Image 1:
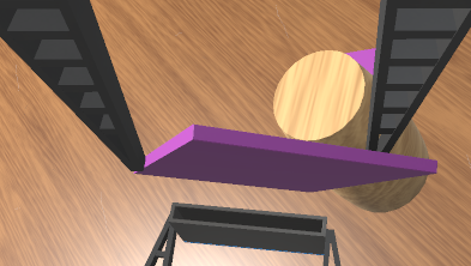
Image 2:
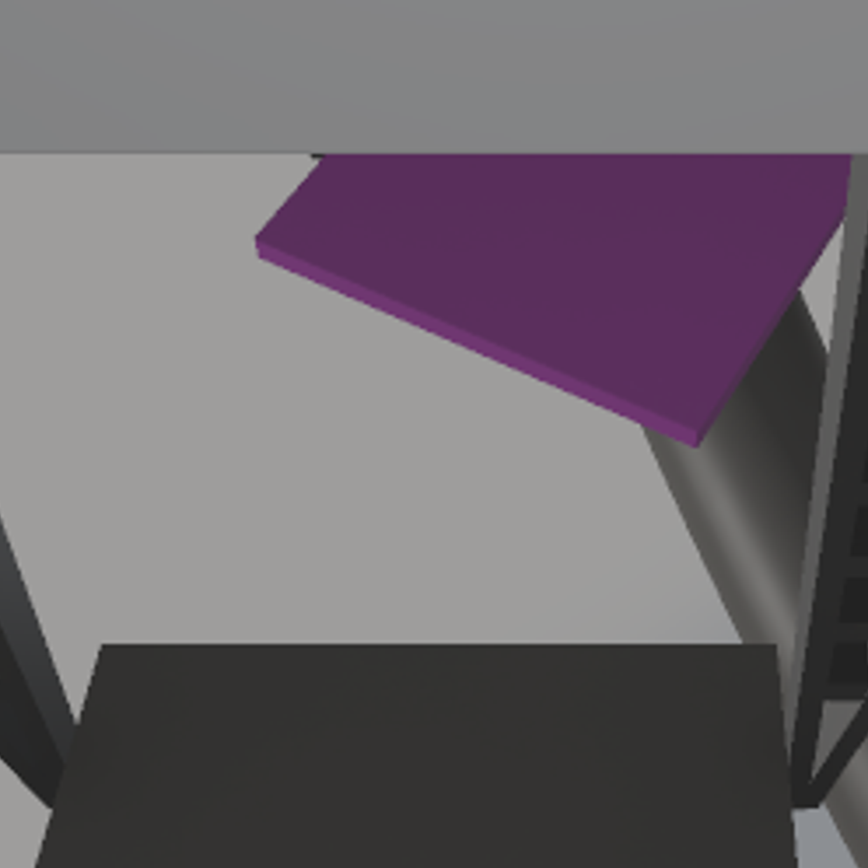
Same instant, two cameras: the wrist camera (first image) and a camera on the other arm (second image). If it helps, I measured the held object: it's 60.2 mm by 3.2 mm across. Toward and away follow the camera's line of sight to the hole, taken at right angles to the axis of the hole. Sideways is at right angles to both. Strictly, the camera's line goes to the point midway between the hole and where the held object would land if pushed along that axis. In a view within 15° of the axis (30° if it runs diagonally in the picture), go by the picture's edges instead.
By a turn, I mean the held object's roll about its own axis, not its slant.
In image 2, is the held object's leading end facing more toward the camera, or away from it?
toward

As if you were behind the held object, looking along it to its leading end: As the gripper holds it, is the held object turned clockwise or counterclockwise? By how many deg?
clockwise, 4°

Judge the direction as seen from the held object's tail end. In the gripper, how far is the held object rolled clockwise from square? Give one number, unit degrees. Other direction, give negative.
+4

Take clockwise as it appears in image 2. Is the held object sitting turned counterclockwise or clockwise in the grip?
counterclockwise
